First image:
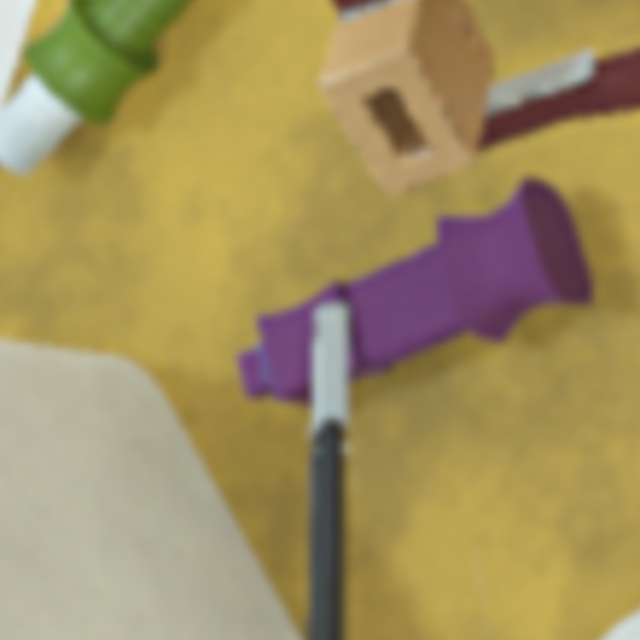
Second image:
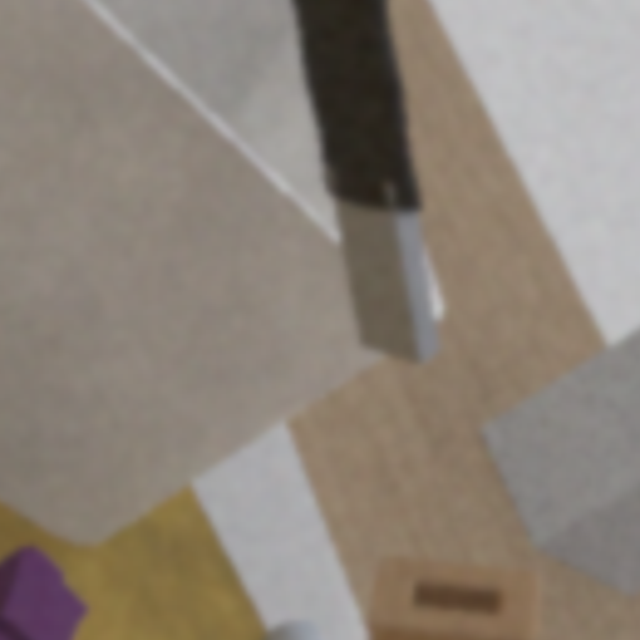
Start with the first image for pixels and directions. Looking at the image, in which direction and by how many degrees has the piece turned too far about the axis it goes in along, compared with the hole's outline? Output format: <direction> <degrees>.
clockwise 34
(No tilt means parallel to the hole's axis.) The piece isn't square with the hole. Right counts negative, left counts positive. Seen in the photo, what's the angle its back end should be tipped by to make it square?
11°
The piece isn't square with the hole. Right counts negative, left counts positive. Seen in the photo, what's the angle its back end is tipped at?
-11°
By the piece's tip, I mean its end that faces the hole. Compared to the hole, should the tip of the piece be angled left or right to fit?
Right.
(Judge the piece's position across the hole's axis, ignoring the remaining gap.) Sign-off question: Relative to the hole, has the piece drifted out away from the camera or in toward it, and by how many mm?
Out away from the camera, 11.8 mm
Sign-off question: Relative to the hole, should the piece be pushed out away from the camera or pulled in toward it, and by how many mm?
In toward the camera, 11.8 mm
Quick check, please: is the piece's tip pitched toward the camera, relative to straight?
Yes
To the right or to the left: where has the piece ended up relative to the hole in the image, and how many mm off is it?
To the left, 1.2 mm
